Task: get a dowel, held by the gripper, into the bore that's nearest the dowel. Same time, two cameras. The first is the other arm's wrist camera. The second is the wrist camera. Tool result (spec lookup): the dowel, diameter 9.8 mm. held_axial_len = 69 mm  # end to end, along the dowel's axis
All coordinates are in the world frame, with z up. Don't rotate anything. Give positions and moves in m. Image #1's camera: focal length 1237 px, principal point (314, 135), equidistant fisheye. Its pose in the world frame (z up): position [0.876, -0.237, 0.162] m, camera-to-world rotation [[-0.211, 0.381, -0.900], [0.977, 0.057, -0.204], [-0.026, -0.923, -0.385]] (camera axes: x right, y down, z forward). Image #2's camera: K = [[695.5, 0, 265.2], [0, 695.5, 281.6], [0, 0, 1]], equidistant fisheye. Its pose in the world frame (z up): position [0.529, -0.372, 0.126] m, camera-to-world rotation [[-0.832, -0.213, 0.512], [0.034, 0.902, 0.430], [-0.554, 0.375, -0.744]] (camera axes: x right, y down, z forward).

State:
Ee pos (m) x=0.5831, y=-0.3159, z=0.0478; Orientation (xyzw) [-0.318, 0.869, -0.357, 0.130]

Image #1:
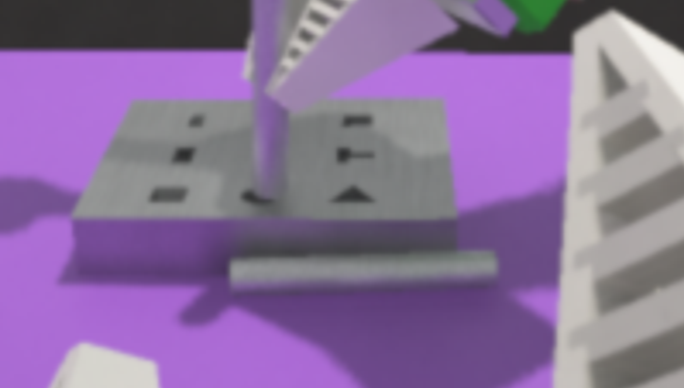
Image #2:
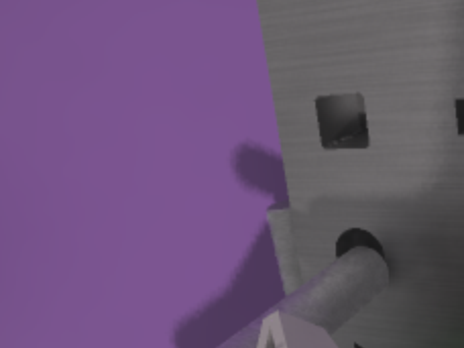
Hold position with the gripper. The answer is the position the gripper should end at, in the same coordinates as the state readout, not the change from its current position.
x=0.5831, y=-0.3159, z=0.0478

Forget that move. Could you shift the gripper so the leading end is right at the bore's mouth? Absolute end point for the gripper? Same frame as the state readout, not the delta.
x=0.5851, y=-0.3183, z=0.0472
